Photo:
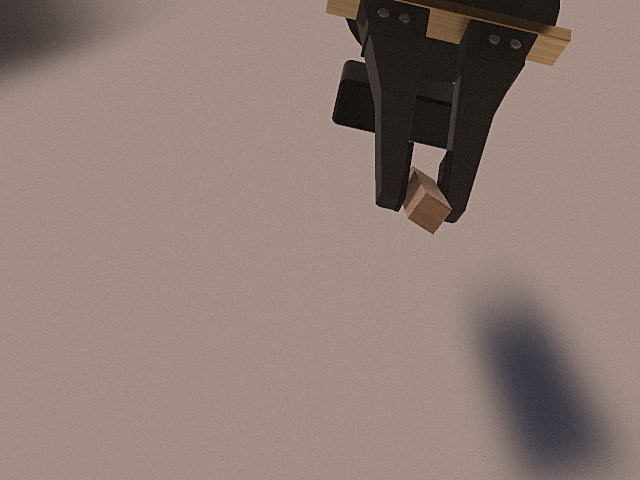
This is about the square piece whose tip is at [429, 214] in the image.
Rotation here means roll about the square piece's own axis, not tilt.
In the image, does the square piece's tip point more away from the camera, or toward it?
Toward

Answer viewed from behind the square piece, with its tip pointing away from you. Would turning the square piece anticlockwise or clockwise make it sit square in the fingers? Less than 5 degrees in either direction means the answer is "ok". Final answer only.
Clockwise
